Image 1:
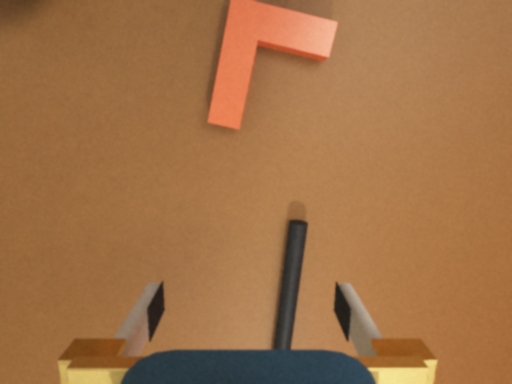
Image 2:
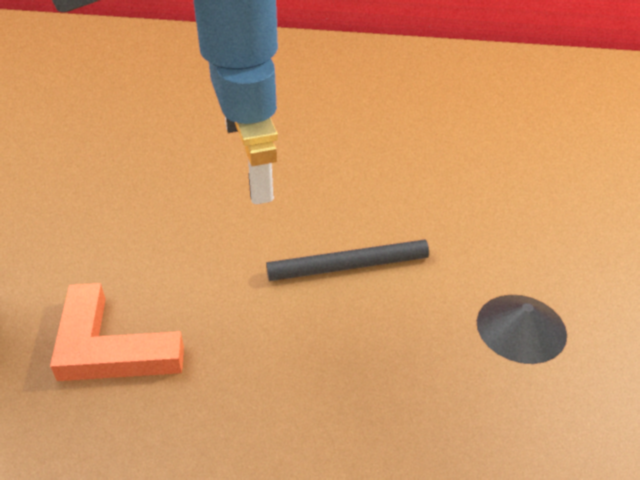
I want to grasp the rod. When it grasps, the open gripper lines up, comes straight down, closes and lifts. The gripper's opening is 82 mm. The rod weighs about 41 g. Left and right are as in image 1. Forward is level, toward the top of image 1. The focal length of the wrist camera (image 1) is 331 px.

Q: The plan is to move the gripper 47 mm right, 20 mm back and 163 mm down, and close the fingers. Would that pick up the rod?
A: No
